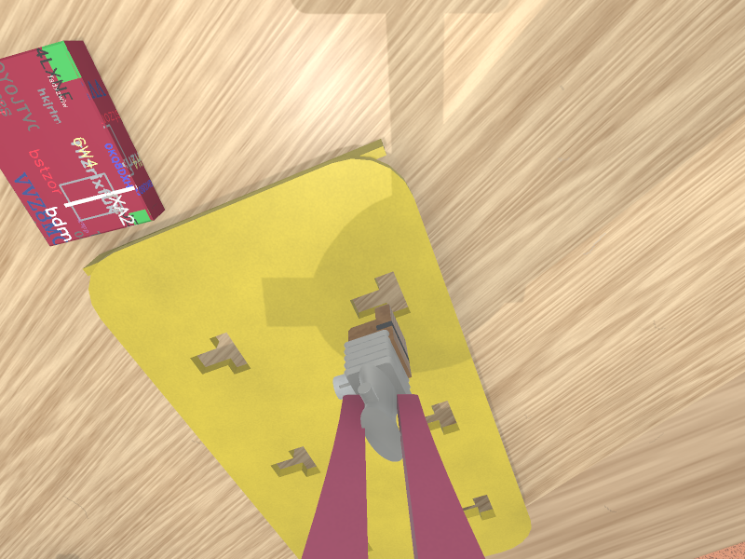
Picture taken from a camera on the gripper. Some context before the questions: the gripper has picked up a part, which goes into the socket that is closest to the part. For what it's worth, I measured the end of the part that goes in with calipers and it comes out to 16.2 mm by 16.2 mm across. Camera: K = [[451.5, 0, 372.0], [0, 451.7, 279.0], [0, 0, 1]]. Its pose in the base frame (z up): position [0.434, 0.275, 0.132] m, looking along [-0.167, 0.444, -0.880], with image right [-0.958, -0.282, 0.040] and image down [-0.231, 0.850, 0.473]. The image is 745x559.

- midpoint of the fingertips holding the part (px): [380, 399]
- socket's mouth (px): [378, 301]
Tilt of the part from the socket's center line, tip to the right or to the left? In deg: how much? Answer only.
0 deg
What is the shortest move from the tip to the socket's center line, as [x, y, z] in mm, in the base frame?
[-1.5, -2.1, 0.0]
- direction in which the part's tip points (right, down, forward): [-0.05, -0.53, 0.85]
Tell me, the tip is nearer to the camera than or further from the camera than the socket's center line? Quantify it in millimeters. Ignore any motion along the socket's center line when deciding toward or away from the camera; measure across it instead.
further, 1 mm
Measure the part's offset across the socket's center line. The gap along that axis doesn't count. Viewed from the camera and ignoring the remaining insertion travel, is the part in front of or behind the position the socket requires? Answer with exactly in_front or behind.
behind
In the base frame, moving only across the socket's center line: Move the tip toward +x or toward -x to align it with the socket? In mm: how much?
-x, 1 mm
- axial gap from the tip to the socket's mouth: 14 mm
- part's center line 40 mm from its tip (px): [382, 423]
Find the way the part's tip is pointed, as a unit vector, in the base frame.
[0.03, -0.06, -1.00]
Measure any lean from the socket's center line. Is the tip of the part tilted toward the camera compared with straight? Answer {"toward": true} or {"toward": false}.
{"toward": true}
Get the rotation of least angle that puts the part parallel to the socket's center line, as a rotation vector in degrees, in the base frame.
[3, 2, 0]
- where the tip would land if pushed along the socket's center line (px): [372, 305]
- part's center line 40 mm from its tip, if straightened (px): [381, 416]
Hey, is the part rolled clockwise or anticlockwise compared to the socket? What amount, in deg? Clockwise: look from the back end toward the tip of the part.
0 deg
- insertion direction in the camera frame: [-0.04, -0.47, 0.88]
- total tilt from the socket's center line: 4 deg
